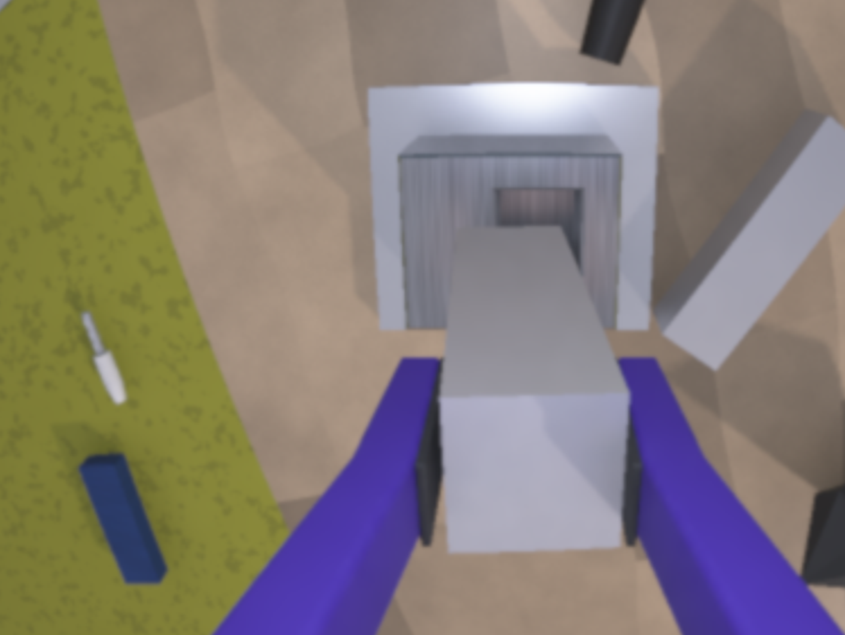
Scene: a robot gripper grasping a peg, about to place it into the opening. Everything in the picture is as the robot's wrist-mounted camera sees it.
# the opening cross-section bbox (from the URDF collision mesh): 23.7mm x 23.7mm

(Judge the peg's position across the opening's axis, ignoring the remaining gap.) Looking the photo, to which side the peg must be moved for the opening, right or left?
Right
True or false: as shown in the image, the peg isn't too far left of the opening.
False
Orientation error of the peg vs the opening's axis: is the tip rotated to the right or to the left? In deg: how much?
3° left
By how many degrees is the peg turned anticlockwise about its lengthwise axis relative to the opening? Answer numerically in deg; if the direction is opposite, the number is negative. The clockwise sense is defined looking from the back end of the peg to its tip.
0
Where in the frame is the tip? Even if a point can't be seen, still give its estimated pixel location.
(509, 276)
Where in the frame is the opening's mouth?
(538, 232)
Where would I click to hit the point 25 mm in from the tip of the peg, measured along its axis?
(513, 311)
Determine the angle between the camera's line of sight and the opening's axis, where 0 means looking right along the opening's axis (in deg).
14
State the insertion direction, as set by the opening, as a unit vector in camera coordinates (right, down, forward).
[0.00, -0.38, 0.93]
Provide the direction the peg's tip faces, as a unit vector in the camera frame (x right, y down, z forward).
[-0.06, -0.38, 0.93]
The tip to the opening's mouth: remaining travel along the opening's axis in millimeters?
Unclear from nearly end-on: roughly 35 to 58 mm. A side view would settle it.
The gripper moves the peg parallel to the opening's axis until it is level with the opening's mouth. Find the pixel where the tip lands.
(512, 234)
